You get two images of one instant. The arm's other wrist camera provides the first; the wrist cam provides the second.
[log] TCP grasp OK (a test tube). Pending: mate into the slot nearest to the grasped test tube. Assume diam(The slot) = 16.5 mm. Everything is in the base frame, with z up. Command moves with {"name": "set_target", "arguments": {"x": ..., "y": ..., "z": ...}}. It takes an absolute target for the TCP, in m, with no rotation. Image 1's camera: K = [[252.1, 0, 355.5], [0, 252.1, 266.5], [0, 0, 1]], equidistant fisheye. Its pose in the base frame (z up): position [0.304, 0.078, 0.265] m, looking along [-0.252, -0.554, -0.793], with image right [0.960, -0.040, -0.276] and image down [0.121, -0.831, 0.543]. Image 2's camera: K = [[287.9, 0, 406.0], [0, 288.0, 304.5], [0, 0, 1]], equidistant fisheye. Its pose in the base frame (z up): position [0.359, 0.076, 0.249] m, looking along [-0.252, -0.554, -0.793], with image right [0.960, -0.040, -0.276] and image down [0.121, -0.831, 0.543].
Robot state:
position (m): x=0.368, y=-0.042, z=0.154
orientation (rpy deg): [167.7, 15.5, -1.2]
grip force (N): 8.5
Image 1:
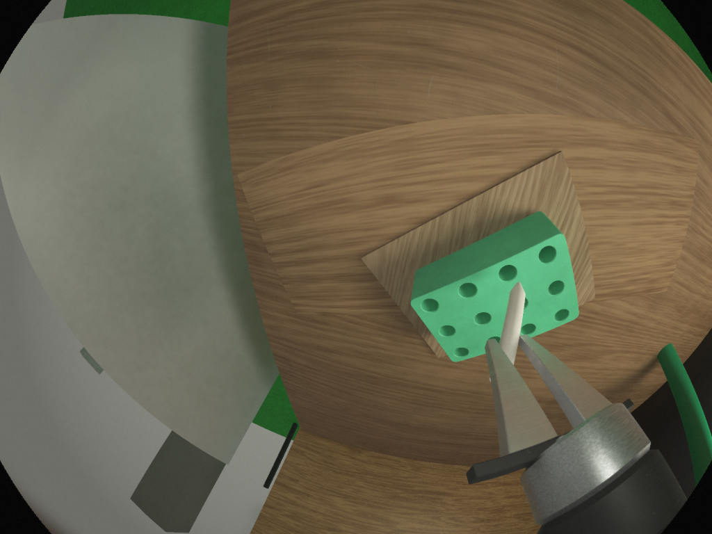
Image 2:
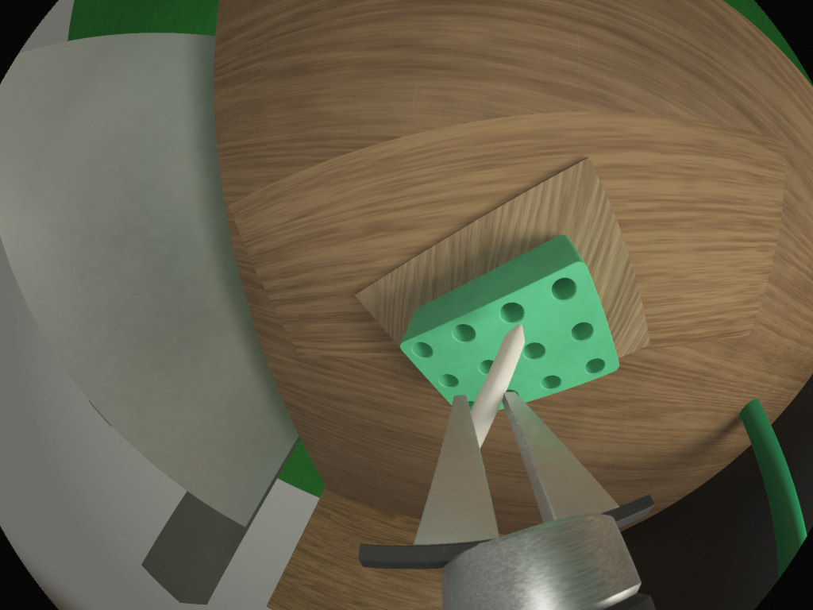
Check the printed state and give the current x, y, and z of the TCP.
x=0.368, y=-0.042, z=0.154
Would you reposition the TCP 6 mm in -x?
{"name": "set_target", "arguments": {"x": 0.362, "y": -0.042, "z": 0.154}}
